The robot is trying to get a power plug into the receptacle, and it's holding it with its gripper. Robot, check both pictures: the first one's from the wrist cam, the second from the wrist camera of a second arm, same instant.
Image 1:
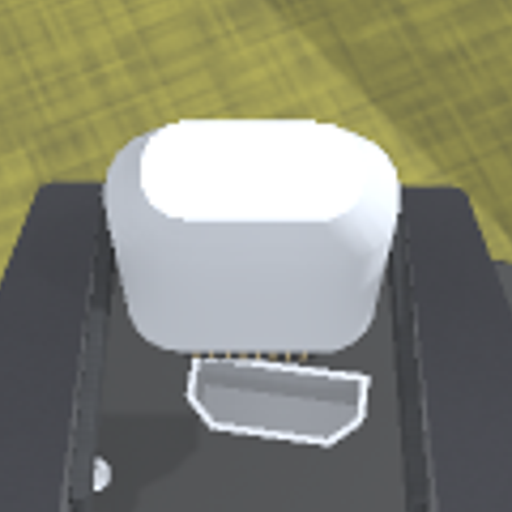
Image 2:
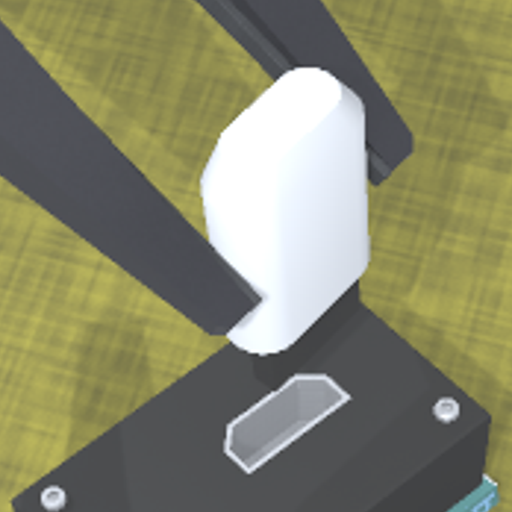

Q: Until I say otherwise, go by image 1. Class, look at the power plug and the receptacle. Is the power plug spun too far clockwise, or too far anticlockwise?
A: anticlockwise
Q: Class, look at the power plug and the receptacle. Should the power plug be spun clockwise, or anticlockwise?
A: clockwise
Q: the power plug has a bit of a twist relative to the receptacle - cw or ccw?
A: ccw
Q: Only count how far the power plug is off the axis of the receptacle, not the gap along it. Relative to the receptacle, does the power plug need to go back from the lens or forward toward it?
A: Forward toward the lens, 3 mm.
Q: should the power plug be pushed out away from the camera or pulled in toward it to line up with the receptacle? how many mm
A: pulled in toward the camera, 3 mm
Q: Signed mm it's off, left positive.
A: 2 mm
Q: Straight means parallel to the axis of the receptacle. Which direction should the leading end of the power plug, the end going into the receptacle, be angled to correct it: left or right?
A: right
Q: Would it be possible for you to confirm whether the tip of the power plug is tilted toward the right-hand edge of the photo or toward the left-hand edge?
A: It is tilted toward the left-hand edge.
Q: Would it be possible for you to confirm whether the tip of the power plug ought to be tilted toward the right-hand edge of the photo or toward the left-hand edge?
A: It ought to be tilted toward the right-hand edge.
